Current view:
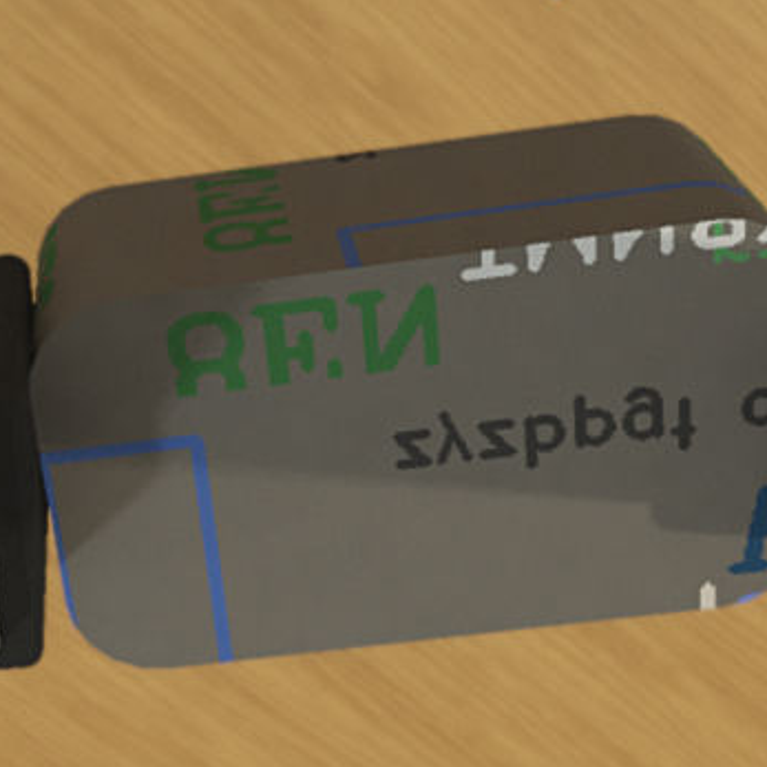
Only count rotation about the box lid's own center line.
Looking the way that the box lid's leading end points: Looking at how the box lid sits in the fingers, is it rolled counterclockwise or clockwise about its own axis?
counterclockwise
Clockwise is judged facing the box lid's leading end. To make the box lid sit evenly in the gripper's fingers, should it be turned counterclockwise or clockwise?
counterclockwise
